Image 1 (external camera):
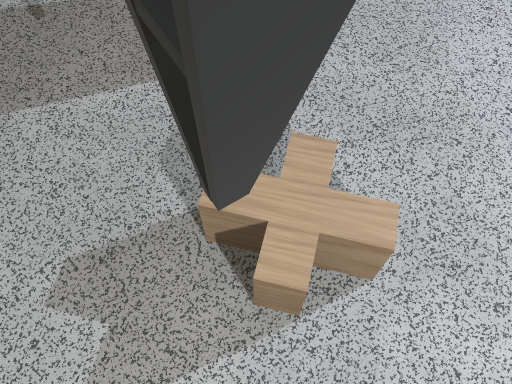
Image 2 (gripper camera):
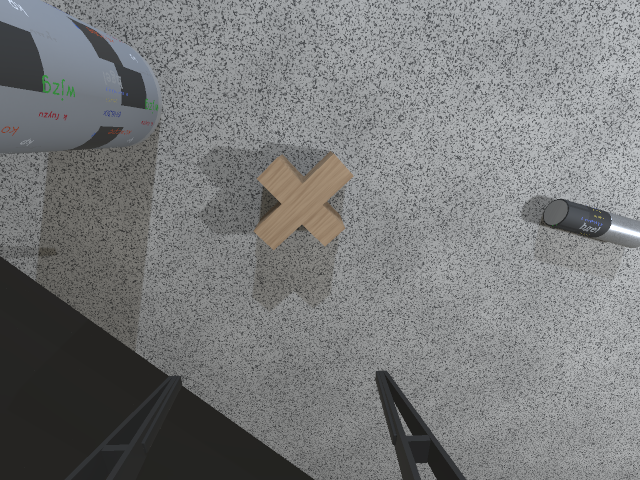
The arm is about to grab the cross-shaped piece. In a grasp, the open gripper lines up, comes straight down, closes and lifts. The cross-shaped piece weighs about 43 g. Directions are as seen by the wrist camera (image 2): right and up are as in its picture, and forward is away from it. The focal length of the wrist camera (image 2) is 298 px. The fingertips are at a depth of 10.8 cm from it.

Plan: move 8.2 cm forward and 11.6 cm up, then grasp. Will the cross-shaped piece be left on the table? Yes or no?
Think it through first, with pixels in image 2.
Open fingertips: [241, 136] and [351, 135]
Their height above the table: 1.8 cm
Way in: clear.
Between the pads: nothing. They close 0.8 cm to the side of it.
Answer: Yes

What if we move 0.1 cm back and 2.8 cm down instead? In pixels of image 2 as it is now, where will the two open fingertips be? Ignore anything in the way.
[180, 460] and [376, 453]

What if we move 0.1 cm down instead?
[182, 380] and [375, 375]
